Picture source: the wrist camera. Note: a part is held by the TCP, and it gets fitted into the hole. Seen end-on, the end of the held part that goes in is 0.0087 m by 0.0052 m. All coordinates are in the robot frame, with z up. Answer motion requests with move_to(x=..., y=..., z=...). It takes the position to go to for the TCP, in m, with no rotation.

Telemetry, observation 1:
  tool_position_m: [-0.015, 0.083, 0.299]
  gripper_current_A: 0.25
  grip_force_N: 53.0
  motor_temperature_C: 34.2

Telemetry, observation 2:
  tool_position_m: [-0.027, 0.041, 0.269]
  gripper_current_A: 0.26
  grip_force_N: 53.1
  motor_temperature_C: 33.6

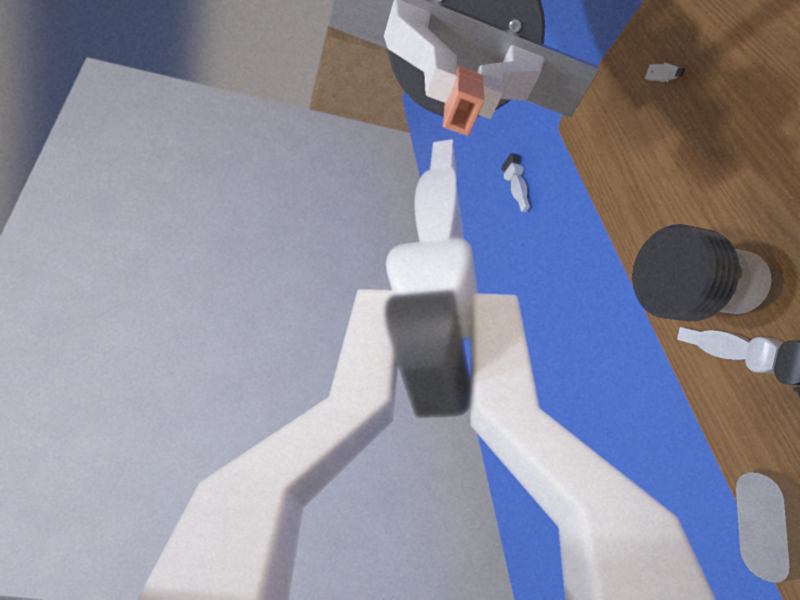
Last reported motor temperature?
33.6 C
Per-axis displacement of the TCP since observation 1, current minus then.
[-0.012, -0.042, -0.030]
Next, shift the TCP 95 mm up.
move_to(x=-0.027, y=0.041, z=0.364)
